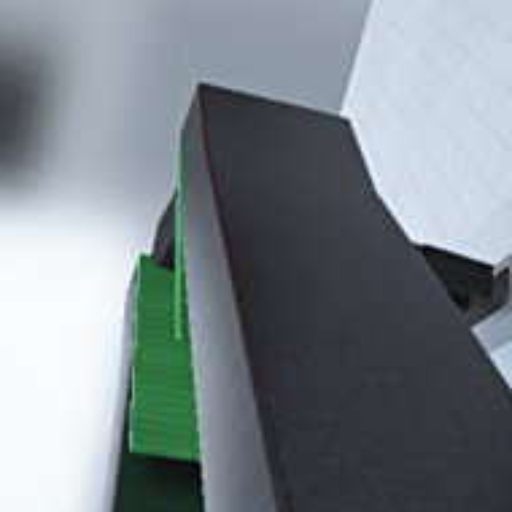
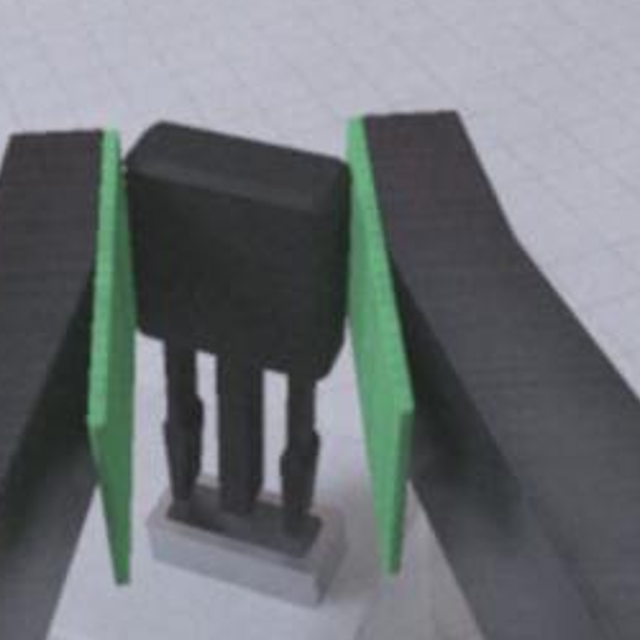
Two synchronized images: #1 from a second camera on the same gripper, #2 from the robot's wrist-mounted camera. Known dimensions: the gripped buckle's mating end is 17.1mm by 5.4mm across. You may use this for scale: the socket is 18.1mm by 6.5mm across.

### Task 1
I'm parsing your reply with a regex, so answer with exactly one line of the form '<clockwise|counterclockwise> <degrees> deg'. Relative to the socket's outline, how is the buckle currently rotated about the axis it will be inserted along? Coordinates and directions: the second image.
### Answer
counterclockwise 3 deg

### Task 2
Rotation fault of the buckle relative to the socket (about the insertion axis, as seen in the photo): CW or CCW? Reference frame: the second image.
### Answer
CCW

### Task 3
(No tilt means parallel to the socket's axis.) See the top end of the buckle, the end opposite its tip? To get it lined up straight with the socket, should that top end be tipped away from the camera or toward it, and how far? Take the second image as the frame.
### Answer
Away from the camera, 3 degrees.

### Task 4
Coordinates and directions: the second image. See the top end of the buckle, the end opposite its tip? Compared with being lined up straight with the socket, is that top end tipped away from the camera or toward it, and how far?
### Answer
Toward the camera, 3 degrees.

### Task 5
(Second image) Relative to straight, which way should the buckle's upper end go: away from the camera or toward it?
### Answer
Its upper end should go away from the camera.

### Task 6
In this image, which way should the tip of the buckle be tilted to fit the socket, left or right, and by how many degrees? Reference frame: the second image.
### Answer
Right, 6 degrees

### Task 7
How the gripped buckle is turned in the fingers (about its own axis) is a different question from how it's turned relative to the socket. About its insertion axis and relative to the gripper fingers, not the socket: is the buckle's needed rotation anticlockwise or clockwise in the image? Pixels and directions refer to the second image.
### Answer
anticlockwise

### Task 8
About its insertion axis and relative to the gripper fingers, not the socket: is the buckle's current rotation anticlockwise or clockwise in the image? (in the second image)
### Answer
clockwise
